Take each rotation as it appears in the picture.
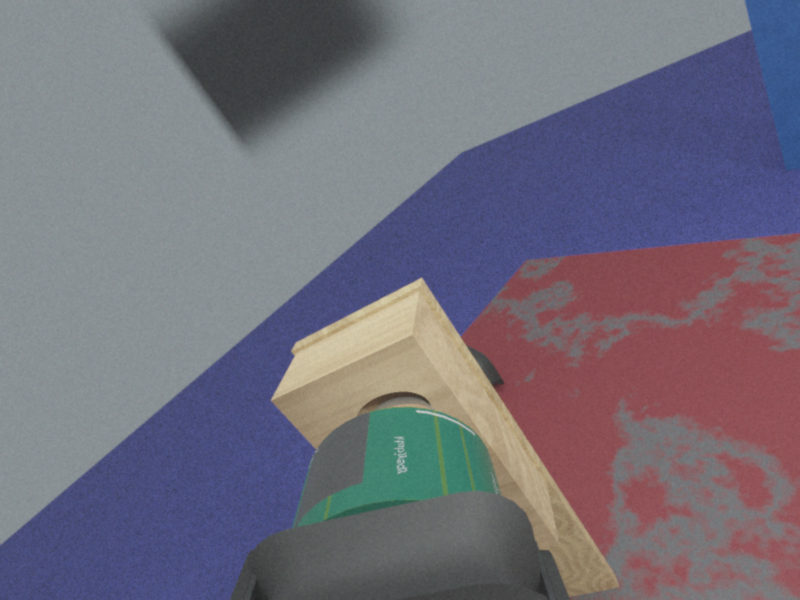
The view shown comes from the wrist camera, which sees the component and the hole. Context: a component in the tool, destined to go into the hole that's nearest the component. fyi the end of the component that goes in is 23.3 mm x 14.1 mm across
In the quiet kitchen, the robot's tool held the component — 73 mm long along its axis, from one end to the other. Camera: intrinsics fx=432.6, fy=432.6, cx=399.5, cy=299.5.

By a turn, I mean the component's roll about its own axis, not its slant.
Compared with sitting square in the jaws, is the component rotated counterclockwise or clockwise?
counterclockwise

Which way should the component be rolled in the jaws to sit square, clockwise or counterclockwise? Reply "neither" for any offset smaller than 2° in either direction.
clockwise
